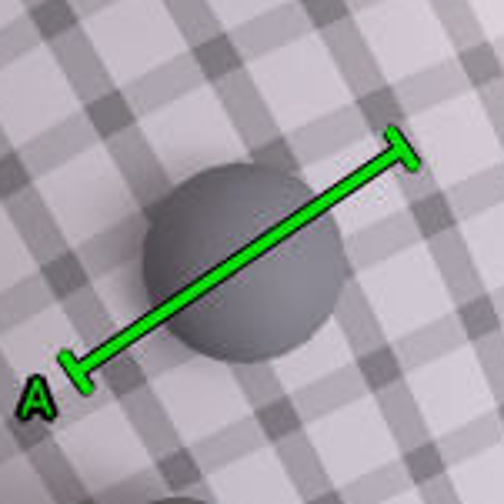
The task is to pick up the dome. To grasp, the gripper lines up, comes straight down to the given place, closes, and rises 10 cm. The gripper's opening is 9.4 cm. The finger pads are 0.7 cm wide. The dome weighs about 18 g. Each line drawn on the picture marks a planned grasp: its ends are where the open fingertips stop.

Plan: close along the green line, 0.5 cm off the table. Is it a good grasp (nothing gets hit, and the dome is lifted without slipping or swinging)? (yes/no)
yes
